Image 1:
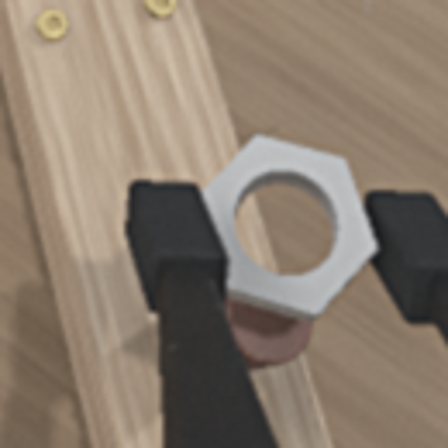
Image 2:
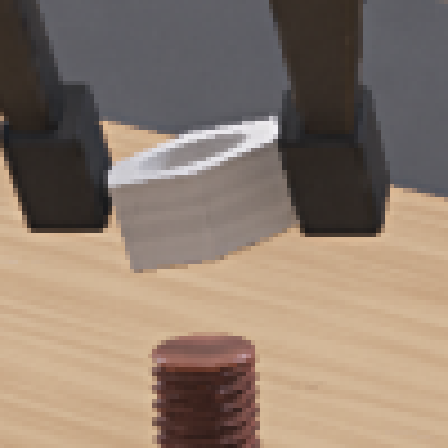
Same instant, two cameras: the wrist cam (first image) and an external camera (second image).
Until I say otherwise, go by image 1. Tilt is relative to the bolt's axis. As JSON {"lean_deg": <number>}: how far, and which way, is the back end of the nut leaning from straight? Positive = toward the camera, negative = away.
{"lean_deg": 12}
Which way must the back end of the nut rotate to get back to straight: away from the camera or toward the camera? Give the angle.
Away from the camera, 12°
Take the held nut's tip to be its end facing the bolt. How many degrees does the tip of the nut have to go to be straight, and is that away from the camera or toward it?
12°, toward the camera
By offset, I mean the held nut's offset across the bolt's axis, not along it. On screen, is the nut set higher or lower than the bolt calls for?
higher
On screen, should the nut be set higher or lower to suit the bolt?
lower
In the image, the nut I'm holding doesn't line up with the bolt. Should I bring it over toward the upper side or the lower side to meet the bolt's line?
lower
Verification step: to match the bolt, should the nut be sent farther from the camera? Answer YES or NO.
NO
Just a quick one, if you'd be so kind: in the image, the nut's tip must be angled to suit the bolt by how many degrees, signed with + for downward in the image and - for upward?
-6°
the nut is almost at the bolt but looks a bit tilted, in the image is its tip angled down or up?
its tip is angled down.
